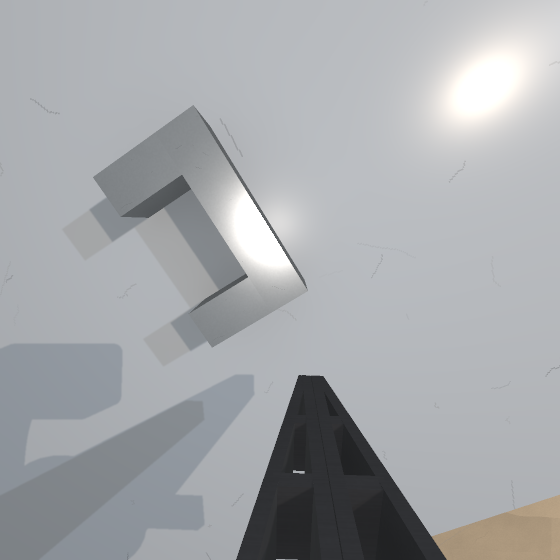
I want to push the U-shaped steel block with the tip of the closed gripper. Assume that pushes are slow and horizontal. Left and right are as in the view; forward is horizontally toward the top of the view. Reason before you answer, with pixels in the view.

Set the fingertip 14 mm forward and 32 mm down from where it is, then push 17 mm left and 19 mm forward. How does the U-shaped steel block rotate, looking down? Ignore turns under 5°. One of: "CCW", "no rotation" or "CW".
Center of mass: (220, 228)
Path: (305, 324) to (269, 284)
Looking along the push, its line passes 1 mm left of the center of mass.
That leaves almost no lever to turn it.
Answer: no rotation
